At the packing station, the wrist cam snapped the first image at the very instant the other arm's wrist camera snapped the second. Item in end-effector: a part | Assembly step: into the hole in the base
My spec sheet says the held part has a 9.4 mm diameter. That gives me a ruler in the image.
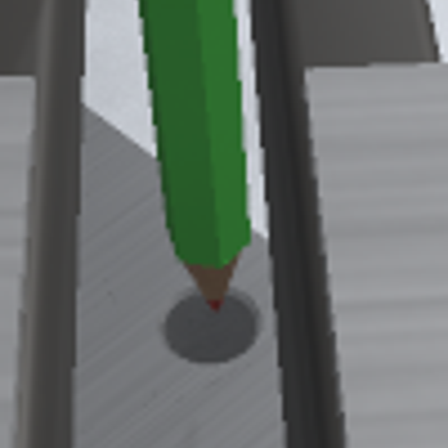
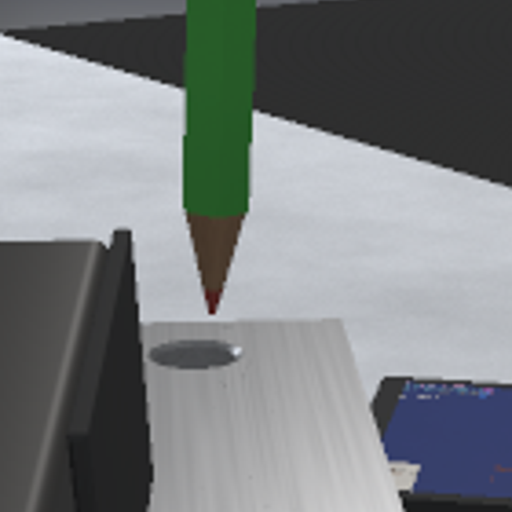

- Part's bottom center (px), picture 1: (215, 308)
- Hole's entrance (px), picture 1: (209, 323)
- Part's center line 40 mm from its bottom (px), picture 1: (193, 79)
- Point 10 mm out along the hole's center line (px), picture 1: (205, 271)
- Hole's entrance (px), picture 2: (195, 354)
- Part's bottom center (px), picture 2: (212, 313)
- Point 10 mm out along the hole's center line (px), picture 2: (194, 280)
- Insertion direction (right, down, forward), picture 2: [-0.02, 0.95, 0.31]
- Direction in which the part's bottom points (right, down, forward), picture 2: [-0.06, 0.93, 0.35]
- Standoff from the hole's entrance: 6 mm
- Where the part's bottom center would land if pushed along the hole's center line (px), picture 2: (212, 355)
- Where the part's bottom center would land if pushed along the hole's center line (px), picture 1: (217, 337)

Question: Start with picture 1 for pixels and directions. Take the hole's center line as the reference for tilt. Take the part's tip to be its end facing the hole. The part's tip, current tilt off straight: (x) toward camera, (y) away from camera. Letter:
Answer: y

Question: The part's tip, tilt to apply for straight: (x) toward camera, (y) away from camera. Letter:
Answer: x

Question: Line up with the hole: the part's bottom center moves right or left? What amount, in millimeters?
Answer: Left, 1 mm

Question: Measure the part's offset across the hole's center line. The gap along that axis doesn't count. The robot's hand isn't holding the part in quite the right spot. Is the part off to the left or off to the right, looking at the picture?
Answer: It's off to the right.

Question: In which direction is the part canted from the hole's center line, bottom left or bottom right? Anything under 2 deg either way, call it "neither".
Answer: neither

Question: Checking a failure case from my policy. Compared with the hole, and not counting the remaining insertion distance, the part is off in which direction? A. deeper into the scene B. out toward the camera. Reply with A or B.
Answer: B

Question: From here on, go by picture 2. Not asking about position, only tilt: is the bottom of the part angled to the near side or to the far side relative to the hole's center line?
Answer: Far side

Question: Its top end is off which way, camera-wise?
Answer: Toward the camera.
